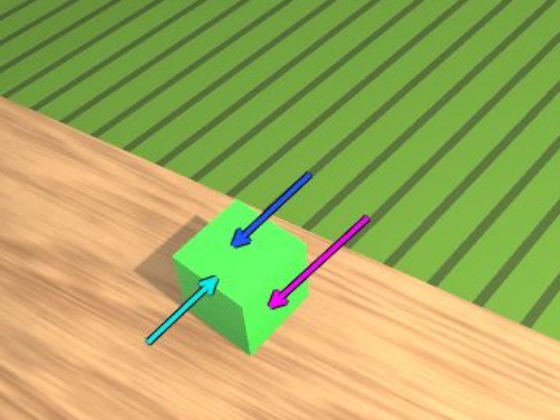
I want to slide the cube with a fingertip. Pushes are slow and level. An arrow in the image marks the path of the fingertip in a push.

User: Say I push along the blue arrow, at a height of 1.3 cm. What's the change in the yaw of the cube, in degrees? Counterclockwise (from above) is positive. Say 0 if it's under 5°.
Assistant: 31
